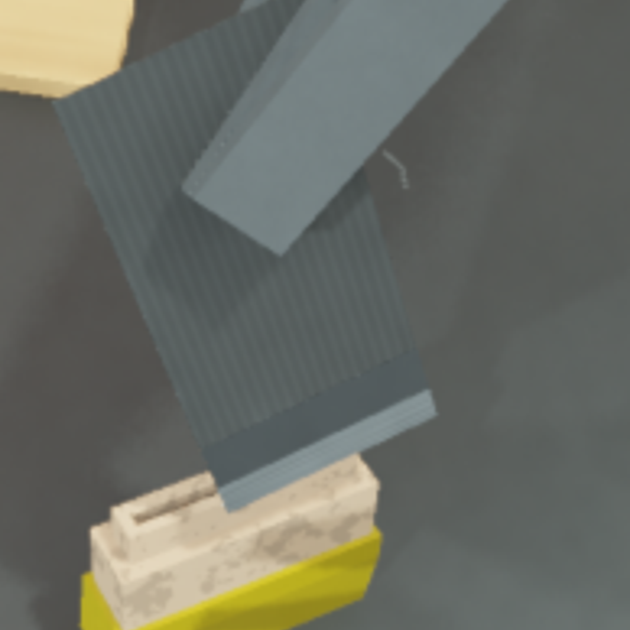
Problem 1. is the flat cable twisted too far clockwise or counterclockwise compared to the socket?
clockwise

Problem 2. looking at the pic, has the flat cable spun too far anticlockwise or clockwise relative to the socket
clockwise

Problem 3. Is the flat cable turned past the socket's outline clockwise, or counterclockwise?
clockwise

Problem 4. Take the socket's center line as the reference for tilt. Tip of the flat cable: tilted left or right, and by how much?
Right by 19°

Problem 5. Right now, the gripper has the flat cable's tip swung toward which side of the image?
Right

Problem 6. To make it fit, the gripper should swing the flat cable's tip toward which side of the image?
Left

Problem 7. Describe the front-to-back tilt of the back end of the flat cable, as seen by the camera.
Leaning away from the camera

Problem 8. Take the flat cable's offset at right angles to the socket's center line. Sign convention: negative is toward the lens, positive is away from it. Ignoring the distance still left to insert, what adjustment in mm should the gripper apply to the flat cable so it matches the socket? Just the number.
3.1

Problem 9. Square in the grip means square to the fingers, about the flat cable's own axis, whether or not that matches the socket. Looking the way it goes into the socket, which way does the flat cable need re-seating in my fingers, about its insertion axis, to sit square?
Counterclockwise

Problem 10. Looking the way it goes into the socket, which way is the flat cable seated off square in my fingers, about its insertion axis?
Clockwise

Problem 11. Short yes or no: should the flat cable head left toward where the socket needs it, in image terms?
Yes

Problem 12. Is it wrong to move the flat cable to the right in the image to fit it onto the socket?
Yes

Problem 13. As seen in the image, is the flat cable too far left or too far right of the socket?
Too far right
